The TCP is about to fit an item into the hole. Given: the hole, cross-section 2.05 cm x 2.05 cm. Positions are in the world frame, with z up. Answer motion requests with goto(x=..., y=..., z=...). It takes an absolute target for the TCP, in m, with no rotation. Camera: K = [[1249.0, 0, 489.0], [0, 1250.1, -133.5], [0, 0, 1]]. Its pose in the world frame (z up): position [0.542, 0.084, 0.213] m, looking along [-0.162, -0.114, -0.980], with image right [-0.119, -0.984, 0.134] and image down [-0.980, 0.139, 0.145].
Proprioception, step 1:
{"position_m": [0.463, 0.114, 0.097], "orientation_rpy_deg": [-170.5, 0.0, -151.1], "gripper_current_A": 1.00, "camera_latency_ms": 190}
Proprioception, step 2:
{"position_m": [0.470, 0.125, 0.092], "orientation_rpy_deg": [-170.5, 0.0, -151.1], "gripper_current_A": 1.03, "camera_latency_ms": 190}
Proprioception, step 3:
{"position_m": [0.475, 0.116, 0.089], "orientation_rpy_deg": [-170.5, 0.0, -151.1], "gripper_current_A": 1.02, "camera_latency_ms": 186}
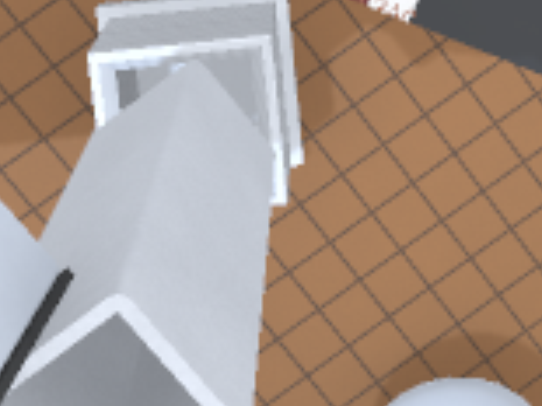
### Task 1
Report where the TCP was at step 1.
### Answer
[0.463, 0.114, 0.097]

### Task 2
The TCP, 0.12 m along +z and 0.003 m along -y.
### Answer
goto(x=0.475, y=0.113, z=0.209)

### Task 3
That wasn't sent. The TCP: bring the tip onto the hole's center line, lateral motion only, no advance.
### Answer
goto(x=0.475, y=0.116, z=0.089)
